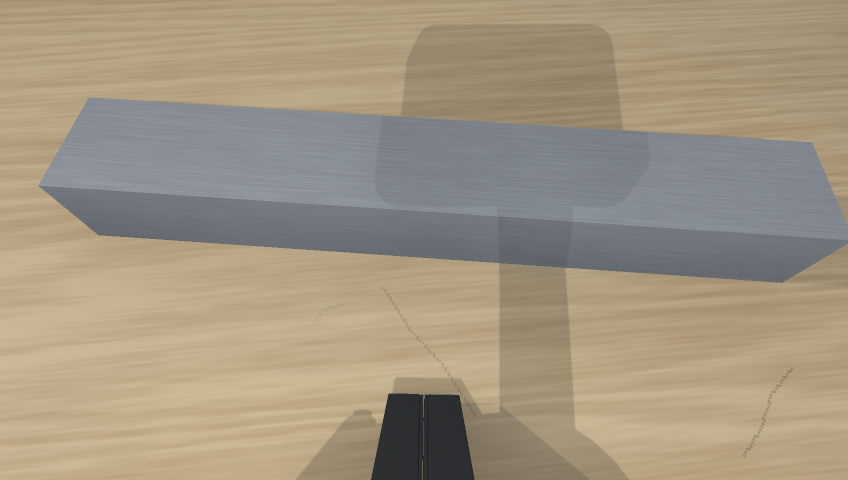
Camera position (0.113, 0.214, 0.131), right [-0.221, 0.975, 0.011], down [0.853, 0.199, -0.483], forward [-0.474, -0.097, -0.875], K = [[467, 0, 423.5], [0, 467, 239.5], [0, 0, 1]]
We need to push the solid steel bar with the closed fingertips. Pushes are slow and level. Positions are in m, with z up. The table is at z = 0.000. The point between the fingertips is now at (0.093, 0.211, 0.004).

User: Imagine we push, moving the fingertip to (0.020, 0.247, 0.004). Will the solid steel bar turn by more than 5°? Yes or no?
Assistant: Yes

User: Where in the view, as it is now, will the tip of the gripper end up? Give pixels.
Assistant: (581, 204)

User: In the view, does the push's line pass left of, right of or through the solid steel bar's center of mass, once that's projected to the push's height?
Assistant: Right of it
